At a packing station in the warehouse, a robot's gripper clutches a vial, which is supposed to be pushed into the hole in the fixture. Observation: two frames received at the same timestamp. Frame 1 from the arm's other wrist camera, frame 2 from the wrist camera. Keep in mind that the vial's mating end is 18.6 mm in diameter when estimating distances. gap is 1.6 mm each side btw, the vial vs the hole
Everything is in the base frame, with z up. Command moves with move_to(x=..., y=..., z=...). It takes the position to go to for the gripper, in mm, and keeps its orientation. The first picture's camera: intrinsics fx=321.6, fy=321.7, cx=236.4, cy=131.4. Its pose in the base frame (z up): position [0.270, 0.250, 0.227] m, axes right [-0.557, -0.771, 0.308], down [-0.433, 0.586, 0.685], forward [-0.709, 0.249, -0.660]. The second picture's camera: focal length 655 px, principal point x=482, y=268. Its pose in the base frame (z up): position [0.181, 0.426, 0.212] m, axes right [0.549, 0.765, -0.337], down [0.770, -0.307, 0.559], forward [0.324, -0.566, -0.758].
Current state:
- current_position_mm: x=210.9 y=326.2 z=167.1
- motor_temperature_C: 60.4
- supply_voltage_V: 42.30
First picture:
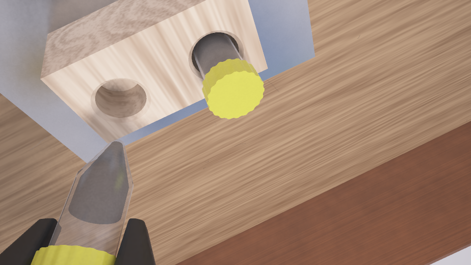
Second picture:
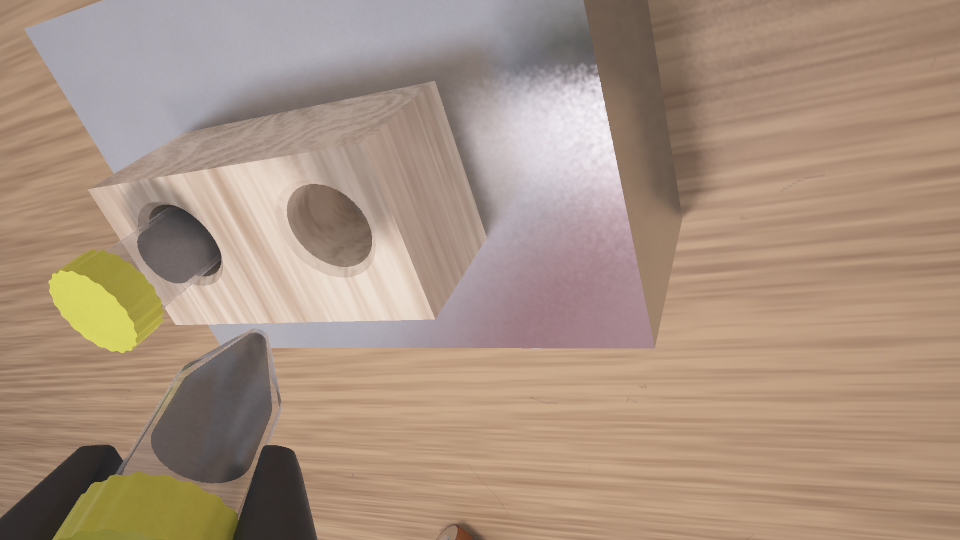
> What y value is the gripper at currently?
326.2 mm

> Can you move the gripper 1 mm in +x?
move_to(x=211.9, y=326.2, z=167.1)
